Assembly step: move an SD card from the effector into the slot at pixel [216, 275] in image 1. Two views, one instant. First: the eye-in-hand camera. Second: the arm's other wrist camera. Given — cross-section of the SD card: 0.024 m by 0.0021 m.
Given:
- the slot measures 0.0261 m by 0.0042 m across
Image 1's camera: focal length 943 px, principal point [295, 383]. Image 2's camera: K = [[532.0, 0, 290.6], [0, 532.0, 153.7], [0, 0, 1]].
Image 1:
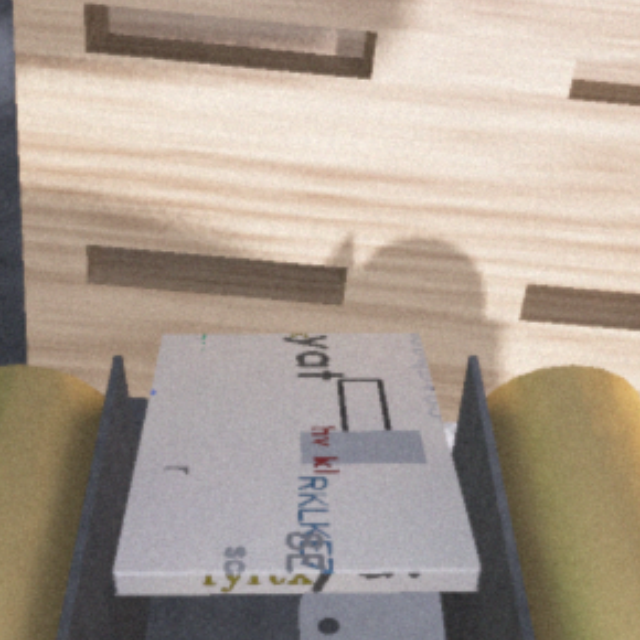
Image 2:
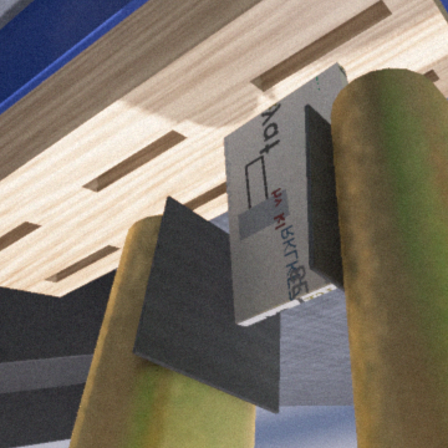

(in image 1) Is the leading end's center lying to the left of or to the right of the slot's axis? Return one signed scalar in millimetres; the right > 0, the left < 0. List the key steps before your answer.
Leading end at [291, 342], slot at [216, 275]
Gap along the axis ≈ 8.6 mm
Pushed straight in, it lands at [291, 306]
Its miss has a component of 77.5 px to the right
Scale that way ≈ 9.86 px/mm
Offset = 77.5 / 9.86 = 7.9 mm
Answer: 7.9
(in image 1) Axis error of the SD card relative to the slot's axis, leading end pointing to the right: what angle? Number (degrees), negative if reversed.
-1
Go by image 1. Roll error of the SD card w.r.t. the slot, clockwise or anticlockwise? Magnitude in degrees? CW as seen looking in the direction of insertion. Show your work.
Across its leading end, its midline runs from [163, 343] to [418, 341]
Matched to the slot, that would run from [163, 332] to [416, 351]
So it's rolled about 5° anticlockwise
Answer: anticlockwise, 5 deg
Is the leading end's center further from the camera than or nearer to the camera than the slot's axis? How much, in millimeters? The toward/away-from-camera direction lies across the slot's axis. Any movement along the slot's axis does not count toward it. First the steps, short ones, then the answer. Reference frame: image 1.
Image 1: leading end at [291, 342], slot at [216, 275]
Image 2: leading end at [280, 104], slot at [318, 49]
Let g be the gap along the axis, d the offset away from image 1's camera, and s the offset to the right in image 1
s ≈ 7.9 mm
In image 1 it looks 4.7 mm out along the axis: 0.37 g + 0.92 d - 0.1 s = 4.7
In image 2 it looks 6.5 mm out along the axis: 0.74 g - 0.63 d + 0.22 s = 6.5
Solving: g = 8.6 mm, d = 2.5 mm
Answer: further, 2.5 mm
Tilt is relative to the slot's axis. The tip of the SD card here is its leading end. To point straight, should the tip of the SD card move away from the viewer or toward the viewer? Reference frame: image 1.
away
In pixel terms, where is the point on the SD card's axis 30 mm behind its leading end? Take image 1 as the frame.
[296, 562]
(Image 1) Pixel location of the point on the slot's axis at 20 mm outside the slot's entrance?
[198, 363]
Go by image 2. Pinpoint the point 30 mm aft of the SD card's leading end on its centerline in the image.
[307, 281]
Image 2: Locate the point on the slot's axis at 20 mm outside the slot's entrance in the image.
[347, 147]
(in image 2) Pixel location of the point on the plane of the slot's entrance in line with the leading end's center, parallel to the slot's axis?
[271, 64]
